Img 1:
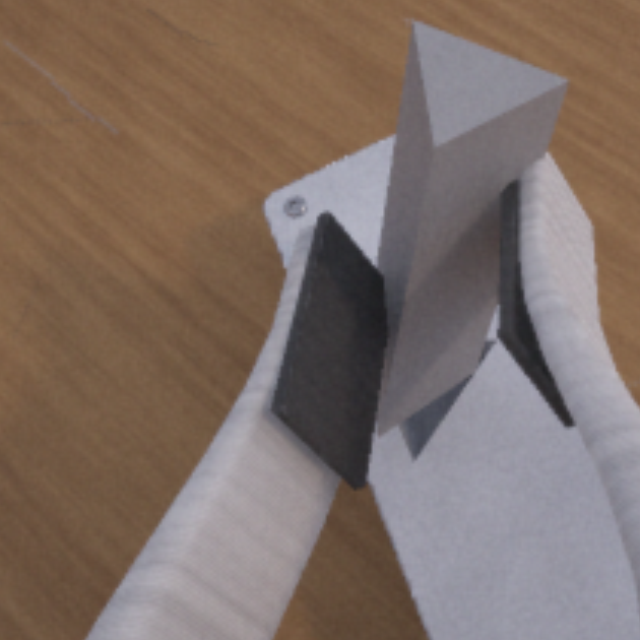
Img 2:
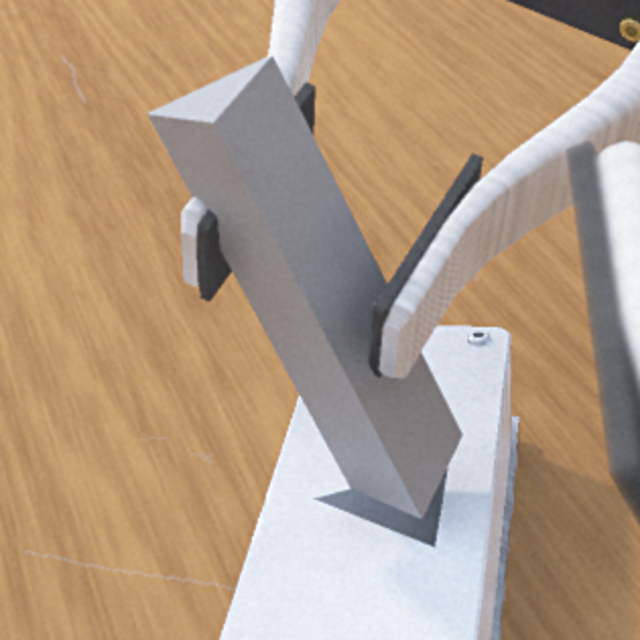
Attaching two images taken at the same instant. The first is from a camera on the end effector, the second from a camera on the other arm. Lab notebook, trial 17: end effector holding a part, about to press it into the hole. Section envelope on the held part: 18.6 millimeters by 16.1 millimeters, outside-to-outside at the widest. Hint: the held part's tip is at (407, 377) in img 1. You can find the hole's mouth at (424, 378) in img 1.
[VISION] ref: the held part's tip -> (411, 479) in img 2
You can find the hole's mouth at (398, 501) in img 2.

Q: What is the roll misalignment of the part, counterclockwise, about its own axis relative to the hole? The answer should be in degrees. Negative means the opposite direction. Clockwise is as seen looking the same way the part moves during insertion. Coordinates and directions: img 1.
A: -15

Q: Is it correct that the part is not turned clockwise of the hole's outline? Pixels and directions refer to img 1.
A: No

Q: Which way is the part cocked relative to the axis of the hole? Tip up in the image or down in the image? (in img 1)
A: down

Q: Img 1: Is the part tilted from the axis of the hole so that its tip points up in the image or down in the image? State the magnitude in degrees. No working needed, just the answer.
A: down, 12°

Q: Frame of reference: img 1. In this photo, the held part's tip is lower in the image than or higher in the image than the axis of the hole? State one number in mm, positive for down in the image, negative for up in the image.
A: 0.9

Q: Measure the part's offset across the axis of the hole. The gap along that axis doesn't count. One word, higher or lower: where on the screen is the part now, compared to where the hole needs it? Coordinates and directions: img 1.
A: lower

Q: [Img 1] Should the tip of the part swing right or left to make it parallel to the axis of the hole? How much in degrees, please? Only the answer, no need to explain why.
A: right, 18°

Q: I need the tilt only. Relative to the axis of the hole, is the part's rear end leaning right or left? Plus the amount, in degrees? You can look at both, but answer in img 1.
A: right, 18°

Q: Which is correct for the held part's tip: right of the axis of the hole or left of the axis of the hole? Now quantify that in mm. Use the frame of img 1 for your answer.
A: left, 1.7 mm

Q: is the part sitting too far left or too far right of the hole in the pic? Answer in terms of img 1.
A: too far left

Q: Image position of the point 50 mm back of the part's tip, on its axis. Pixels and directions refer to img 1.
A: (453, 170)

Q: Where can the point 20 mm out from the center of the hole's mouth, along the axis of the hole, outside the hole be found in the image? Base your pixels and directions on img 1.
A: (393, 337)

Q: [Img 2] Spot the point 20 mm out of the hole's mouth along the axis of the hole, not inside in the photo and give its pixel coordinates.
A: (394, 382)

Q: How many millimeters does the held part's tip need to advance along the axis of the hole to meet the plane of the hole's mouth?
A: 3.8 mm

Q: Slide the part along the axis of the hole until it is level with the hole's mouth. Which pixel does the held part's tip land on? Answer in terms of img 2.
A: (412, 501)

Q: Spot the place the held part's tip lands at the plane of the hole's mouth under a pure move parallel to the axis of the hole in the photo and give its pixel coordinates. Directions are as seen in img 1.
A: (412, 384)

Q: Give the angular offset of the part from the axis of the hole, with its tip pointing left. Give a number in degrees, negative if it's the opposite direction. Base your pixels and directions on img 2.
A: -22

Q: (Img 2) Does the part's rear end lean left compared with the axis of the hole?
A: yes
